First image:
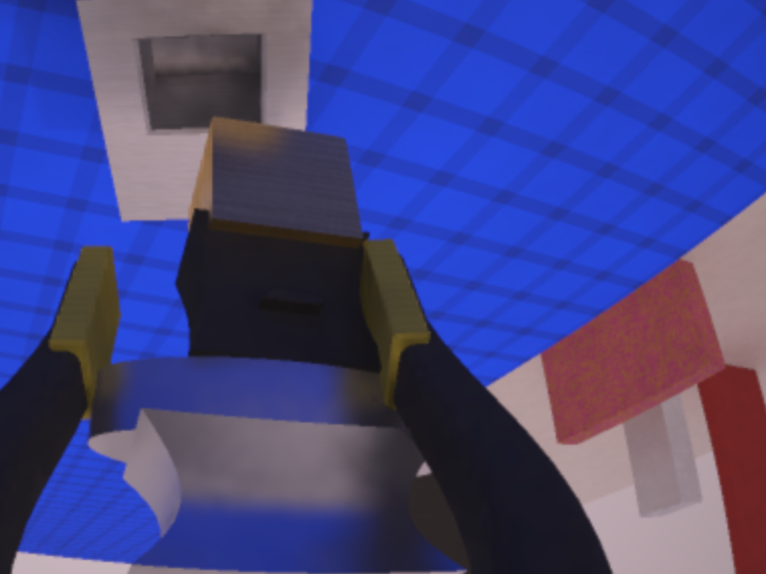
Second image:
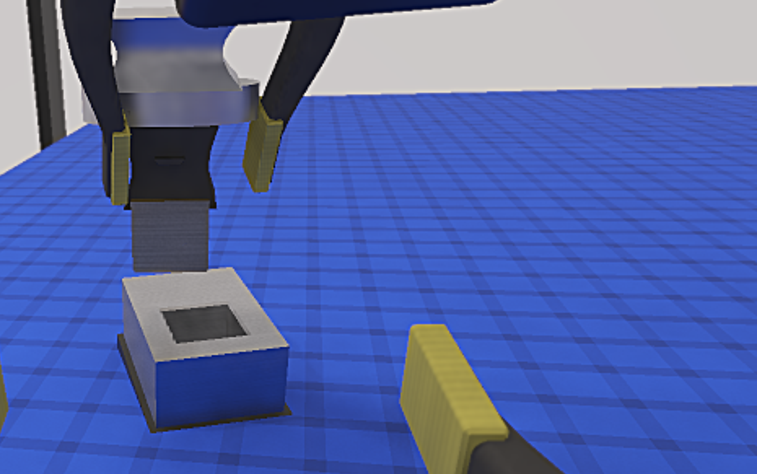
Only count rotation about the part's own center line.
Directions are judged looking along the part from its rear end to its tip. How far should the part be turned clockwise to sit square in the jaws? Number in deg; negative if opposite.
-13
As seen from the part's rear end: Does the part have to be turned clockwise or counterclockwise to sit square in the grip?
Counterclockwise
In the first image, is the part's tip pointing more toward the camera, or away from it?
Away
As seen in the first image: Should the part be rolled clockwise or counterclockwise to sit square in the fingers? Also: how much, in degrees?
Counterclockwise, 13°
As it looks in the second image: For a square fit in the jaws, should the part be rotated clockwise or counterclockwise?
Counterclockwise
